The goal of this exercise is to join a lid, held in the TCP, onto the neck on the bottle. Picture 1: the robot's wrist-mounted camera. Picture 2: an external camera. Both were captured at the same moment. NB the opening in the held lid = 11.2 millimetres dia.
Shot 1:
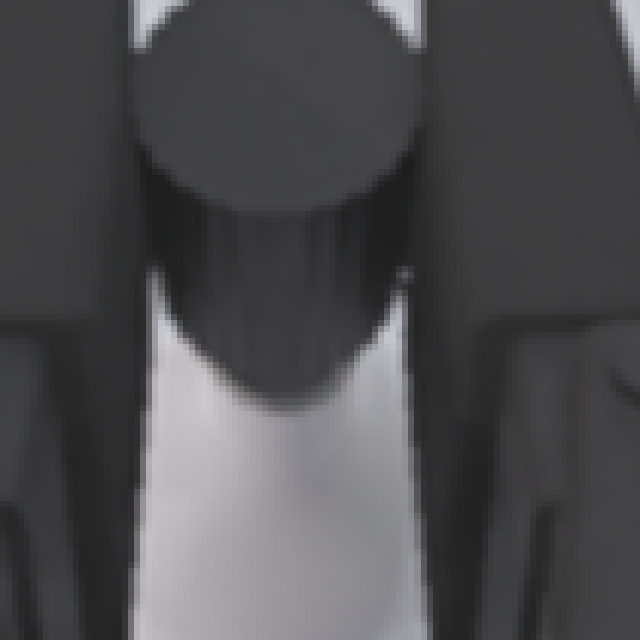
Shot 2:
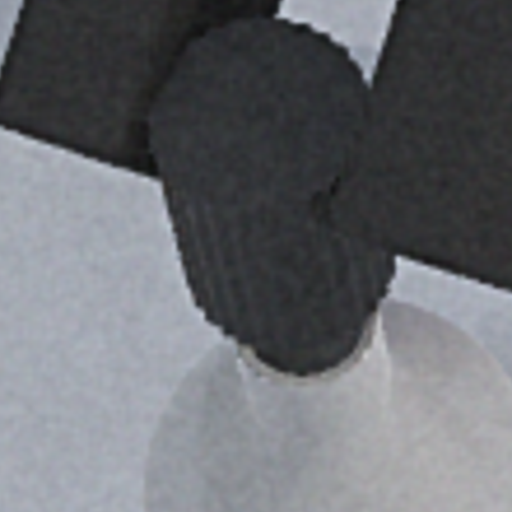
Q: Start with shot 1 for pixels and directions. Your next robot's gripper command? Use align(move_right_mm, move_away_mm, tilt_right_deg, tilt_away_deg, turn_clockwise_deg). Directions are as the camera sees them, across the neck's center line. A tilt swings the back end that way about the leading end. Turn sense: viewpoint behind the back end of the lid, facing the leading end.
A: align(0.1, 0.0, 0, 0, 0)
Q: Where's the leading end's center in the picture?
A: (279,272)
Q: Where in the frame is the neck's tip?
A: (280,339)
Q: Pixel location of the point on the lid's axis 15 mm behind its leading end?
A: (277,140)
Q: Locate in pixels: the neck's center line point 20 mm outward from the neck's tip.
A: (280,183)
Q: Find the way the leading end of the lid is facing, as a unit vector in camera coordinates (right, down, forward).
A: [0.01, 0.43, 0.90]
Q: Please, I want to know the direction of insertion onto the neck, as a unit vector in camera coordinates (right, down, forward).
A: [0.01, 0.44, 0.90]
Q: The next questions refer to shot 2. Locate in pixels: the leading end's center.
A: (291,257)
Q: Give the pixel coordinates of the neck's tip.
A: (305,321)
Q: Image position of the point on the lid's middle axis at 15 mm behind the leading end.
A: (267,150)
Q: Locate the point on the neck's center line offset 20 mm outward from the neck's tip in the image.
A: (273,184)
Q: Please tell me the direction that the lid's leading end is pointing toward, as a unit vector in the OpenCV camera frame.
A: [0.06, 0.55, 0.83]
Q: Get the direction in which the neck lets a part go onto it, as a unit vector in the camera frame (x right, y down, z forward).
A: [0.06, 0.55, 0.83]
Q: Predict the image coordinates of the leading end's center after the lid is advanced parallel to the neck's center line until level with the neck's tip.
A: (306,321)
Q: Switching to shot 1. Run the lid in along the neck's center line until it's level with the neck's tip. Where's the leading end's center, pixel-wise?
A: (279,340)
